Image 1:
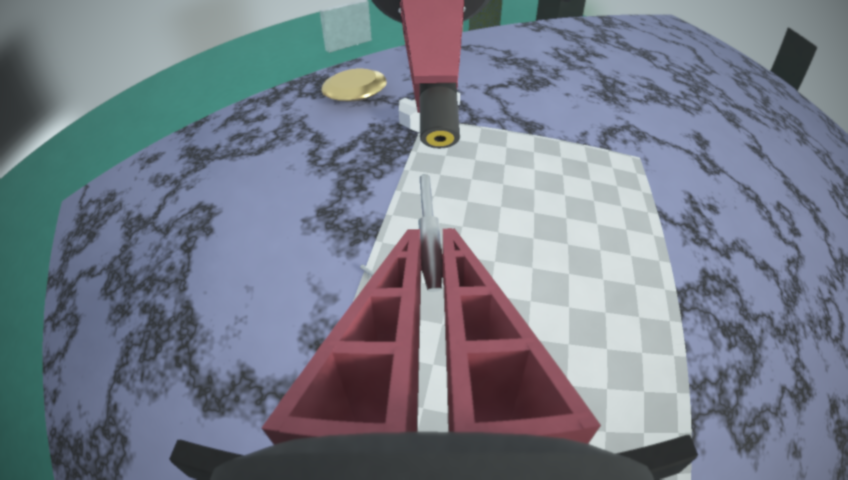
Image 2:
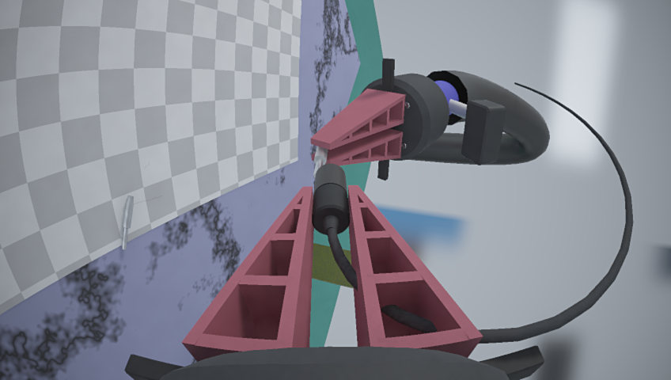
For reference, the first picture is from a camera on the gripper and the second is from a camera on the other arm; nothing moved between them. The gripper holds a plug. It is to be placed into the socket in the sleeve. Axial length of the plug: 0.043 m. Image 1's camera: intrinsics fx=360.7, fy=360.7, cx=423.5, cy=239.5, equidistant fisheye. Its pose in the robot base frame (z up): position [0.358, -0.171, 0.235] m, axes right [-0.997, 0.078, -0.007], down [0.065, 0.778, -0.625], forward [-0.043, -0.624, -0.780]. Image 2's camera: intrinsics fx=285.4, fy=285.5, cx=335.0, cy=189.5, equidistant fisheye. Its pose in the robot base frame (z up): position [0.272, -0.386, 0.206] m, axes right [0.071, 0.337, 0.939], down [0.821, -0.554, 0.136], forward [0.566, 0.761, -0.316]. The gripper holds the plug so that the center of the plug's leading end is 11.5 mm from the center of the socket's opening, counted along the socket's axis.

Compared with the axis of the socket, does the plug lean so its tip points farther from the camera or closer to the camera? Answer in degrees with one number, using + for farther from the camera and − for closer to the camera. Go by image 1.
4
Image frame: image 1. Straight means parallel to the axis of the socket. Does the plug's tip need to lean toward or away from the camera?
It needs to lean toward the camera.
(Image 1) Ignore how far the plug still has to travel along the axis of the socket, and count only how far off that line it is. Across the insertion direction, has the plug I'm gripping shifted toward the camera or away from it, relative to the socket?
It has shifted away from the camera.
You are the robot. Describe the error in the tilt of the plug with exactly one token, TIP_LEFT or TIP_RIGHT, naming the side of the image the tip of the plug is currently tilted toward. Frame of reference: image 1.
TIP_LEFT
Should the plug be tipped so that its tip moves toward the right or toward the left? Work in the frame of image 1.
Its tip should move toward the right.
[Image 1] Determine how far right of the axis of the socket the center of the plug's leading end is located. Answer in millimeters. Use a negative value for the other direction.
-6
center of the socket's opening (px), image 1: (440,138)
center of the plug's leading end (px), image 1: (424,176)
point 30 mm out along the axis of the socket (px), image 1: (442,215)
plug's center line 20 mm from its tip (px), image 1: (428,225)
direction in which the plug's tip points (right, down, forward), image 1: [-0.07, -0.93, 0.37]
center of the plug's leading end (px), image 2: (316,176)
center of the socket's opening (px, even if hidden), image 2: (330,176)
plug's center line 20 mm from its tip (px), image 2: (320,159)
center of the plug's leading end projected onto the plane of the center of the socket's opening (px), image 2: (316,187)
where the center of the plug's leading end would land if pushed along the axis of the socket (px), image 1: (424,149)
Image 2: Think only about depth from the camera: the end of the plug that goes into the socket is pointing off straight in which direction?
Away from the camera
